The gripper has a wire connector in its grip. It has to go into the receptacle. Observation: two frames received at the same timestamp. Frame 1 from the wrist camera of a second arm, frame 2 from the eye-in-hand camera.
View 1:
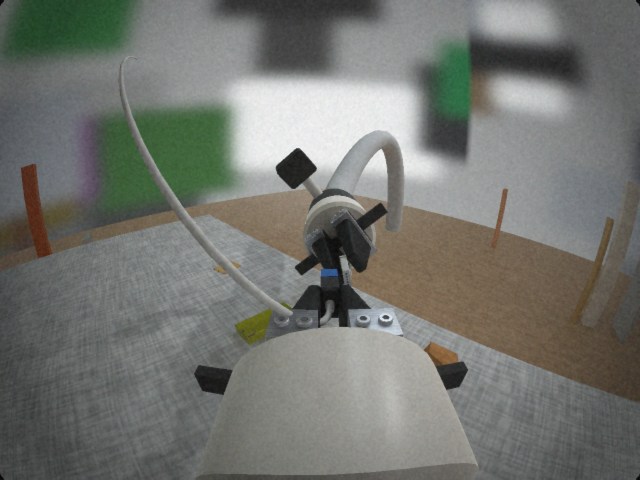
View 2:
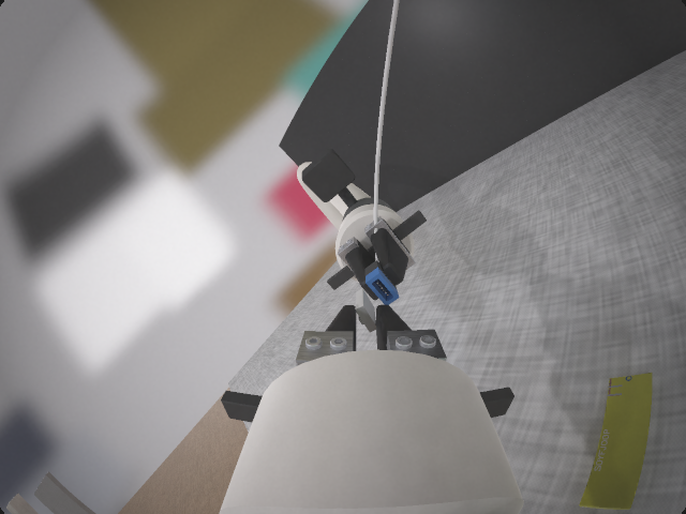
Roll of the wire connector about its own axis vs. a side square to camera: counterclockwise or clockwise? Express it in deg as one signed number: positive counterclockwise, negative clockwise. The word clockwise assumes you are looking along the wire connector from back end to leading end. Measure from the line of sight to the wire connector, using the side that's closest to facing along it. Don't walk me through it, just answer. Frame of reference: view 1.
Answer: +2

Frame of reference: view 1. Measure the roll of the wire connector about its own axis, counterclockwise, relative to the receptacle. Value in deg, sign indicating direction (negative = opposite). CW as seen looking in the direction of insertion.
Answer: -10

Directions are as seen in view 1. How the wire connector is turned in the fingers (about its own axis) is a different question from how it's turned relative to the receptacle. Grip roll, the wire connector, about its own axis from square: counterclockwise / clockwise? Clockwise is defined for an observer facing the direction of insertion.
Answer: counterclockwise

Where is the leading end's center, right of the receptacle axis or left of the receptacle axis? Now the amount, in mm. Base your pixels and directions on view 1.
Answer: right, 11.8 mm
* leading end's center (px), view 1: [347, 280]
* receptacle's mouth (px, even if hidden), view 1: [328, 283]
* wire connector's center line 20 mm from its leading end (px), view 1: [344, 267]
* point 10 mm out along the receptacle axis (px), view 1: [328, 276]
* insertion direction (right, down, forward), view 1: [-0.01, 0.32, -0.95]
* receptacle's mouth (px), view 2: [382, 290]
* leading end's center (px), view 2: [365, 299]
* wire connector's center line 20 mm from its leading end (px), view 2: [366, 317]
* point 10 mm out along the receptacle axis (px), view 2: [384, 298]
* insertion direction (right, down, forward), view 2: [0.05, -0.32, 0.95]
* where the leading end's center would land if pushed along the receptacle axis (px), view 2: [365, 299]
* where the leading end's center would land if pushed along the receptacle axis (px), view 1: [347, 281]
